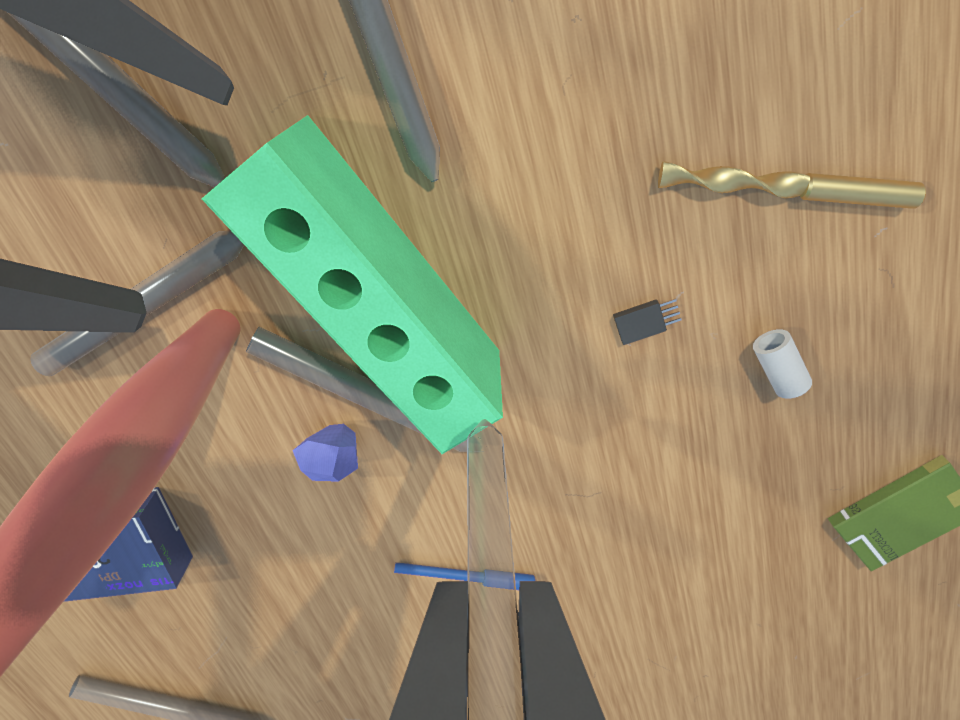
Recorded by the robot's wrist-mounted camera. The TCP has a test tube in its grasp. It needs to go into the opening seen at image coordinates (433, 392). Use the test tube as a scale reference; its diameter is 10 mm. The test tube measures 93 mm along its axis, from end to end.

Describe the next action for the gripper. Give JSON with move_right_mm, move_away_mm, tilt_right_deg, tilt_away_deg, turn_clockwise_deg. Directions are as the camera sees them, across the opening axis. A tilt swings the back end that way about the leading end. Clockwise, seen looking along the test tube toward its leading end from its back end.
{"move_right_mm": -15.2, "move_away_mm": -4.8, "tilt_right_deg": -1, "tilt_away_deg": 0, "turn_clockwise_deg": 0}
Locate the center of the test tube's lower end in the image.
(484, 422)
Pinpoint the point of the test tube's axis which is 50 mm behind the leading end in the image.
(489, 551)
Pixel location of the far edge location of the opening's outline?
(432, 409)
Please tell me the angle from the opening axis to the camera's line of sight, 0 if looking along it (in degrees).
32 degrees
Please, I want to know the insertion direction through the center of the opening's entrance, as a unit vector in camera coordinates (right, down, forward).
[0.00, -0.48, 0.88]
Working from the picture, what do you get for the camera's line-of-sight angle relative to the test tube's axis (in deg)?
34 degrees
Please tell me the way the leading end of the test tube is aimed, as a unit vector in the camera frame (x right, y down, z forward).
[-0.02, -0.48, 0.88]
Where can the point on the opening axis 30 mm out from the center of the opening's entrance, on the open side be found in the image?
(425, 455)
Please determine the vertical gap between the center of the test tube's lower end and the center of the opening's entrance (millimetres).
7 mm
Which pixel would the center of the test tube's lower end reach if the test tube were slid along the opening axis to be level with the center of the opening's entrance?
(484, 409)
